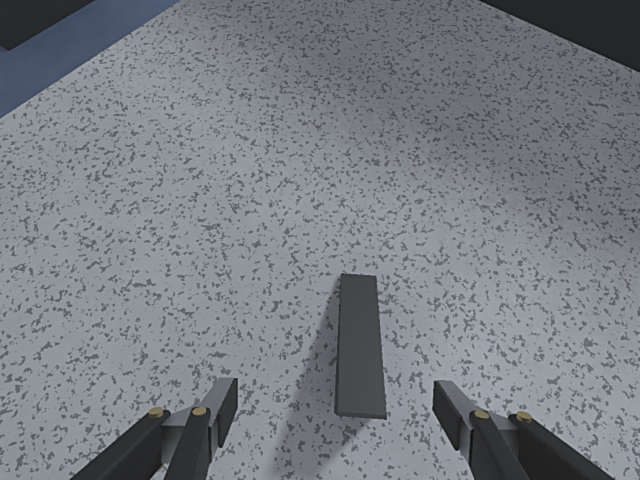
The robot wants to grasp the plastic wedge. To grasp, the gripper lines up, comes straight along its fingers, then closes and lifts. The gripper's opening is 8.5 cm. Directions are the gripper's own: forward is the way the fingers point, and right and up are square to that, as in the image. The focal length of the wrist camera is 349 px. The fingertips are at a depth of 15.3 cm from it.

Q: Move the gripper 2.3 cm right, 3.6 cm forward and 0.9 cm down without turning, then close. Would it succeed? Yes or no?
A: Yes

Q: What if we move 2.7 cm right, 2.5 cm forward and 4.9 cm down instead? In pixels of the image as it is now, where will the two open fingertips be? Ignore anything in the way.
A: (301, 456) and (463, 458)

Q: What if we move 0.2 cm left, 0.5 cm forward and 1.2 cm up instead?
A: (234, 360) and (425, 363)
